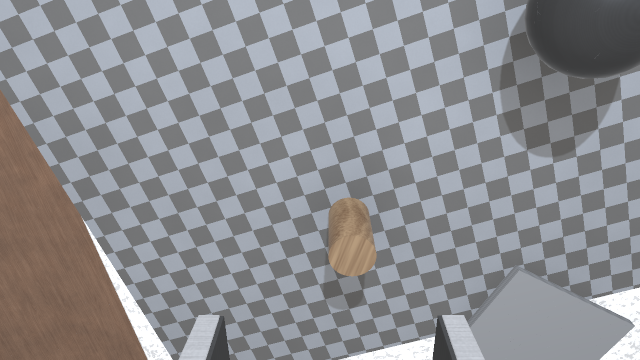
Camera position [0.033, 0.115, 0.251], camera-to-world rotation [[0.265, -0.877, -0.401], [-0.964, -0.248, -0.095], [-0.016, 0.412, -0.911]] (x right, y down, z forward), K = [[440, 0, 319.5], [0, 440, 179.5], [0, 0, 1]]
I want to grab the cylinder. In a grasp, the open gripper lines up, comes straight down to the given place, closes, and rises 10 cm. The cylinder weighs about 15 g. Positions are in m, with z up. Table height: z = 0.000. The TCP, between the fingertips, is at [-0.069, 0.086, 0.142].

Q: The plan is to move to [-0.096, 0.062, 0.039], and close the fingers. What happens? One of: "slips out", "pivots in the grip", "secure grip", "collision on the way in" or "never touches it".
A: secure grip

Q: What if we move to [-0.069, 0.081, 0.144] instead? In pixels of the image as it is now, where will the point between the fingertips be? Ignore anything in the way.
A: [344, 348]

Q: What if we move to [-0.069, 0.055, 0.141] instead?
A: [418, 357]

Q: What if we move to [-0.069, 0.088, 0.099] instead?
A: [324, 260]

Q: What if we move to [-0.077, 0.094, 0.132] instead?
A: [300, 328]

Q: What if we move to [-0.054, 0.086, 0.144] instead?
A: [344, 306]
